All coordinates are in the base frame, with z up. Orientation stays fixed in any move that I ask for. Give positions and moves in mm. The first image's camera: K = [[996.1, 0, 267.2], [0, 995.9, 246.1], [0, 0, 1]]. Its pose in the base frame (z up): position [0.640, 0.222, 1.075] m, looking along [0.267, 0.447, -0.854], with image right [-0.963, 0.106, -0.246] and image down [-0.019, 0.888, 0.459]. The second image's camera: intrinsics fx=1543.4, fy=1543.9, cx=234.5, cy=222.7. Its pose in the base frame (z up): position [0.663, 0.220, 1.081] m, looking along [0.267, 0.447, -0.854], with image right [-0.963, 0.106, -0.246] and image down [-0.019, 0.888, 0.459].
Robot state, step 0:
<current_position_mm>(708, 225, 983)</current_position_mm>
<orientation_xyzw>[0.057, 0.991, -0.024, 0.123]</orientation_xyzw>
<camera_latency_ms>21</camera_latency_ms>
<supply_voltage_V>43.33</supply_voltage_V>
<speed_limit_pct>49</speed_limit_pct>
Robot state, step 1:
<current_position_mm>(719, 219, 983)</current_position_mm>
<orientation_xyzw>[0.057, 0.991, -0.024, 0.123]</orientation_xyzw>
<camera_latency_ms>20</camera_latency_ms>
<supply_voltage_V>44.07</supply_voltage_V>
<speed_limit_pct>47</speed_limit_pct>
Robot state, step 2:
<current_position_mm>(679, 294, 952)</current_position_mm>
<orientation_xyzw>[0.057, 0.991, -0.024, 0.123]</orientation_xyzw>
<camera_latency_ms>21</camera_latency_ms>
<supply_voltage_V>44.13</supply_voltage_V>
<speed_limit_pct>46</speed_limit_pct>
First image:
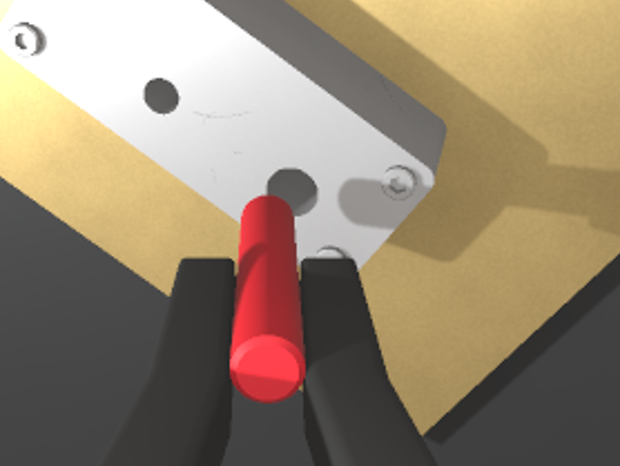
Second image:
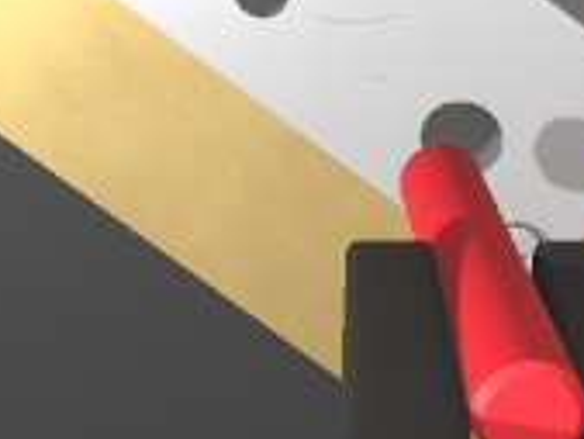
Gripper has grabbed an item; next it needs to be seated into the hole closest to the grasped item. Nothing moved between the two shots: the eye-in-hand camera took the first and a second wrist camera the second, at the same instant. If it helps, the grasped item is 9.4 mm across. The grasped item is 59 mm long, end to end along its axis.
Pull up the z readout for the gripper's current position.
952 mm
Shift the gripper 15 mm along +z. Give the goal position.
(679, 294, 967)
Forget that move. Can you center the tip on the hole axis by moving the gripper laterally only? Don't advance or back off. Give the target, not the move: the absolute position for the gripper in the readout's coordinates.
(678, 296, 952)
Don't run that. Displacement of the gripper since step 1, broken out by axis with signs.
(-40, 75, -31)
